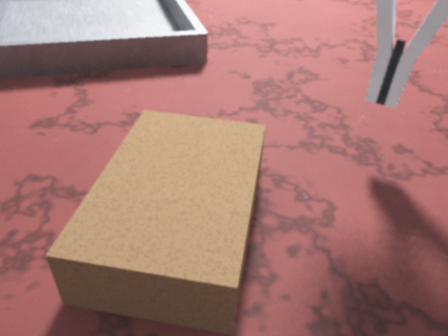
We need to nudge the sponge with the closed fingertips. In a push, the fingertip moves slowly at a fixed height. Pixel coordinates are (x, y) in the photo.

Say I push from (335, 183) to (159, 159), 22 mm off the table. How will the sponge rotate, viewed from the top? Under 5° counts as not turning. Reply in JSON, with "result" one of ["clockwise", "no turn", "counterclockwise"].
{"result": "counterclockwise"}

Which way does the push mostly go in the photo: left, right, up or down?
left
